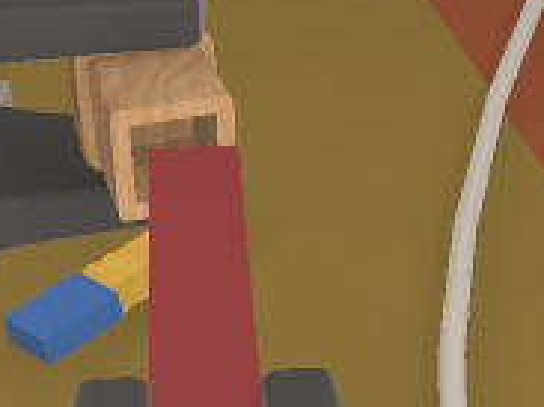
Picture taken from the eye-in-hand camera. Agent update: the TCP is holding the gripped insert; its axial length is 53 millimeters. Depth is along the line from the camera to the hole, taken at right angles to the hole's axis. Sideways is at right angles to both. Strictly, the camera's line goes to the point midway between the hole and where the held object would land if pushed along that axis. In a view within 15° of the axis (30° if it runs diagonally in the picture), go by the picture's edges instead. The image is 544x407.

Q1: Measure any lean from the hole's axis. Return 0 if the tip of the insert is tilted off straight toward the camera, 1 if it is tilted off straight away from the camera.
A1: 0
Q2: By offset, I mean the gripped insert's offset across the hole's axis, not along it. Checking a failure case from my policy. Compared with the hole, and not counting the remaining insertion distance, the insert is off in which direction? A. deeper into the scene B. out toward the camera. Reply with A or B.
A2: B
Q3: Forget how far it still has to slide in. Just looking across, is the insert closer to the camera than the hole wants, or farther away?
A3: closer
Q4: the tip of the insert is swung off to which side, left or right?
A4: right
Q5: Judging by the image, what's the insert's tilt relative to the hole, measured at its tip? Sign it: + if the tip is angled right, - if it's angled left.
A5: 14°
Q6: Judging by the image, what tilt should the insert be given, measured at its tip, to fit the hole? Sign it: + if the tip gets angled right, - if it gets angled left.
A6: -14°
